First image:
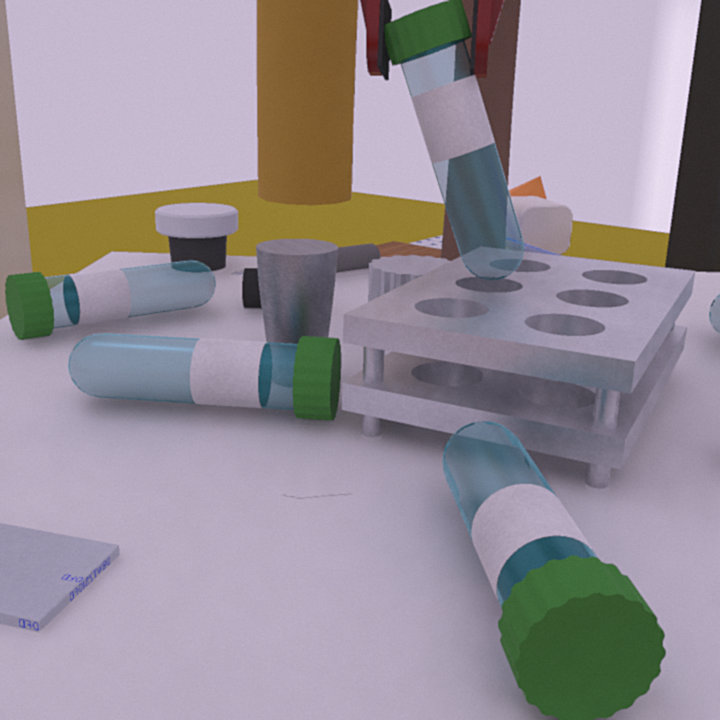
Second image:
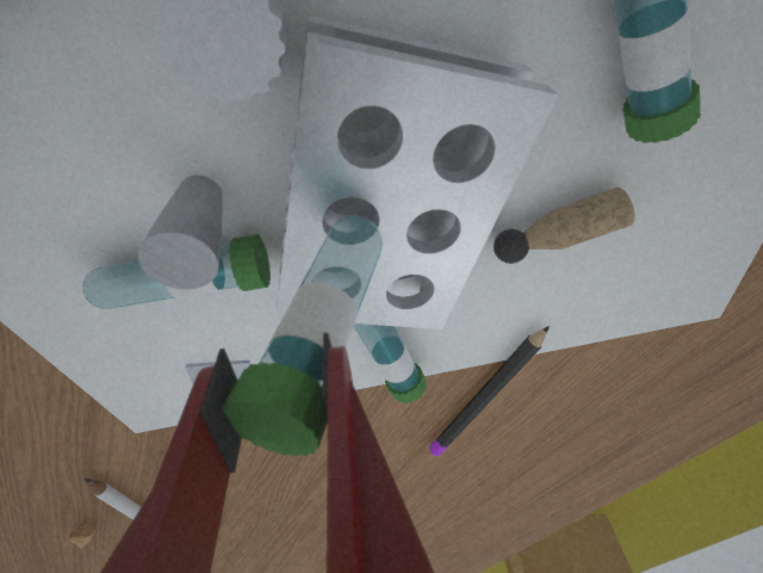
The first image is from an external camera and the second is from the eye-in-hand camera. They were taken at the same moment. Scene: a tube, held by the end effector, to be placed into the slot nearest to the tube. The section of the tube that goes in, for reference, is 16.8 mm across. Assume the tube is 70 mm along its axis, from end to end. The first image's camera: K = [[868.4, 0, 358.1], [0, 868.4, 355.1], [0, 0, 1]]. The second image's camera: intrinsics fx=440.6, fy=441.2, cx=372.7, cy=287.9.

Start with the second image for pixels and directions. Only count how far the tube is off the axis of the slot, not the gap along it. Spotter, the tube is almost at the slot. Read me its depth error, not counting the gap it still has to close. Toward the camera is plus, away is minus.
-1 mm
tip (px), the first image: [500, 277]
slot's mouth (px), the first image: [488, 284]
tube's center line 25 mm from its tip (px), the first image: [473, 187]
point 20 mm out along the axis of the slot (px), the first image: [494, 209]
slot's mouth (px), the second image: [351, 222]
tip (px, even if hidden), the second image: [361, 227]
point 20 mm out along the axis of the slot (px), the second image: [356, 263]
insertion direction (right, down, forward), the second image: [-0.11, -0.69, 0.71]
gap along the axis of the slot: 2 mm
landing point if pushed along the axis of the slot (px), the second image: [361, 223]
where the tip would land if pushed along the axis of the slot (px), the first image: [500, 285]
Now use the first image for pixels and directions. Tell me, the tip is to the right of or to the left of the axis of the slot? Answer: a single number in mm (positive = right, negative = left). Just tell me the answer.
+3
